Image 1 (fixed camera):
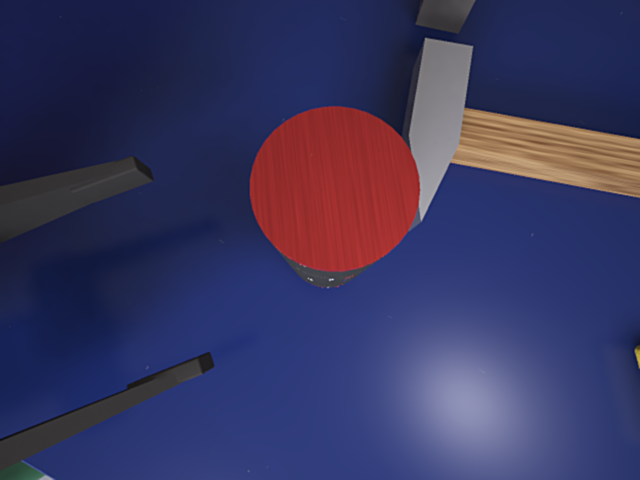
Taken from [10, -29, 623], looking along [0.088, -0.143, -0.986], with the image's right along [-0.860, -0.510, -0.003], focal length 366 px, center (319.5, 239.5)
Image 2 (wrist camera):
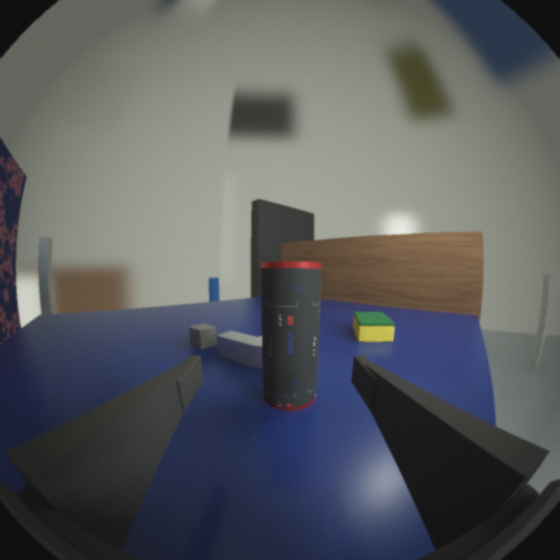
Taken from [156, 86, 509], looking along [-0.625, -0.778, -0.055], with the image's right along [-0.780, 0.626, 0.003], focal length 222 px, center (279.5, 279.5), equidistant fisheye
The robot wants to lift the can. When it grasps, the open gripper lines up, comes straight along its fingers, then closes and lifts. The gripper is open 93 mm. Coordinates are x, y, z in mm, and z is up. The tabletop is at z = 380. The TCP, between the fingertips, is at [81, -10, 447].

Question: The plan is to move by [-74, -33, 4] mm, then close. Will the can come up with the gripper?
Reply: No.

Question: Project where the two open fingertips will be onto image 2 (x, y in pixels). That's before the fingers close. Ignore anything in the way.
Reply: [268, 332] and [366, 330]

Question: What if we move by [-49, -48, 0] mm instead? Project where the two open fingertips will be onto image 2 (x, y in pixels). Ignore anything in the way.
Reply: [235, 337] and [338, 336]

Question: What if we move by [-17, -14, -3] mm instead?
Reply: [218, 361] and [348, 360]

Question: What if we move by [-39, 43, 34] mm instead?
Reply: [297, 322] and [440, 314]

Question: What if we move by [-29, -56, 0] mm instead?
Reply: [211, 338] and [317, 339]
